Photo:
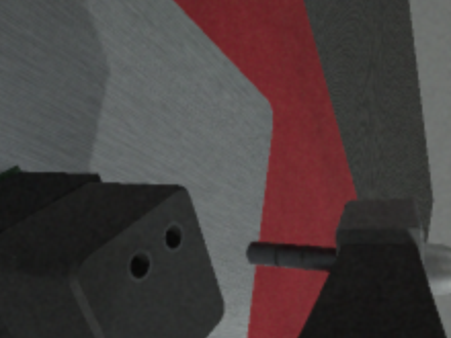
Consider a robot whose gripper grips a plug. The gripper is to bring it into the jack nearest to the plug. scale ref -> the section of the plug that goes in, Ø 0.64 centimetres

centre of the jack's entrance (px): x=173, y=237
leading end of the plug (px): x=250, y=252
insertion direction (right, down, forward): [-0.93, -0.06, 0.37]
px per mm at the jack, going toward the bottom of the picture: 3.4
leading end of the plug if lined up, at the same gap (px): x=253, y=243
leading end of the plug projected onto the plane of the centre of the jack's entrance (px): x=169, y=245

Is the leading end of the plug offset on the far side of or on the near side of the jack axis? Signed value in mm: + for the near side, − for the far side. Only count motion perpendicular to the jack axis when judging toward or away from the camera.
+1.4

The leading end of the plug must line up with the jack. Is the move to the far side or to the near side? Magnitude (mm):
far side, 1.4 mm
